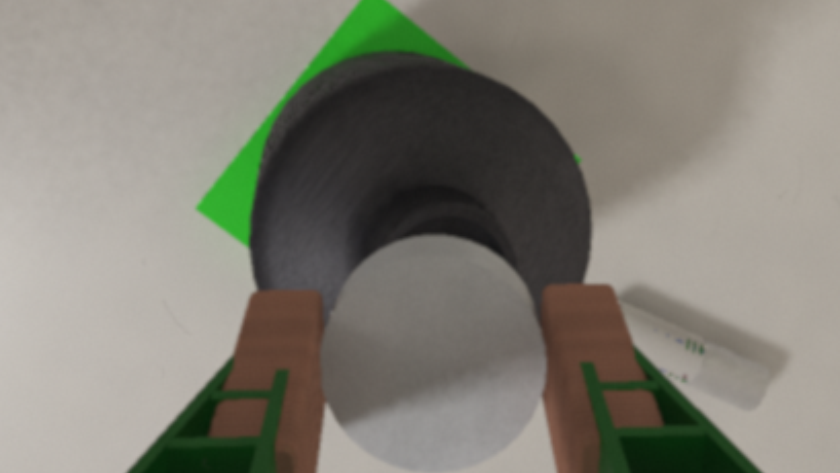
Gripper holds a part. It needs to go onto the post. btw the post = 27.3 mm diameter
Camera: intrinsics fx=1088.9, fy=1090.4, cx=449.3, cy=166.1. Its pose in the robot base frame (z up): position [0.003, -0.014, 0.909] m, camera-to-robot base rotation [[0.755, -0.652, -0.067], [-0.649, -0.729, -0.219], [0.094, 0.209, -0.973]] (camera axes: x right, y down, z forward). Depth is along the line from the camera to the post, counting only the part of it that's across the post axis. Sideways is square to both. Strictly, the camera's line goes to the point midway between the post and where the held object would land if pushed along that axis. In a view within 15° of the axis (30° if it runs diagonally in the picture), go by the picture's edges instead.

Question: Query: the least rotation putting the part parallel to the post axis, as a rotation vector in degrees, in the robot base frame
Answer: [5, 7, -1]

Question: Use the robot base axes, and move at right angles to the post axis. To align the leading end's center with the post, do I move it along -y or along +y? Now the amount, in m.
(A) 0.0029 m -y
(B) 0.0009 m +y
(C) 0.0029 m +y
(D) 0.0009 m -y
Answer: A

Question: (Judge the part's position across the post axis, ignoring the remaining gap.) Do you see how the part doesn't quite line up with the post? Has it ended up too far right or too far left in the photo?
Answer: It's ended up too far left.

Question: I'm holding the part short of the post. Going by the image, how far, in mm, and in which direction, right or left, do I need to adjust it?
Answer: 6.4 mm, right

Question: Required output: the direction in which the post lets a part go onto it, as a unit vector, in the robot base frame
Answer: [-0.08, -0.01, -1.00]

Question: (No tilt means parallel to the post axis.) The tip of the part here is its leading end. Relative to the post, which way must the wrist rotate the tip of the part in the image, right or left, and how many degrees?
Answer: Left, 8.1 degrees
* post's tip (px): (446, 276)
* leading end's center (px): (434, 337)
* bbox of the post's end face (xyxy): [374, 205, 517, 346]
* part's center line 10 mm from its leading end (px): (433, 358)
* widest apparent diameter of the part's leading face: 209 px
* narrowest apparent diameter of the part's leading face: 200 px
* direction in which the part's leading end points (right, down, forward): [0.01, -0.16, 0.99]
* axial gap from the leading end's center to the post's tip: 0.0302 m
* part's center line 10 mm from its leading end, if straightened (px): (443, 357)
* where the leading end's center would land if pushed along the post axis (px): (412, 287)
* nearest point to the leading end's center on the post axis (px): (474, 324)
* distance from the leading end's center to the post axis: 0.0065 m
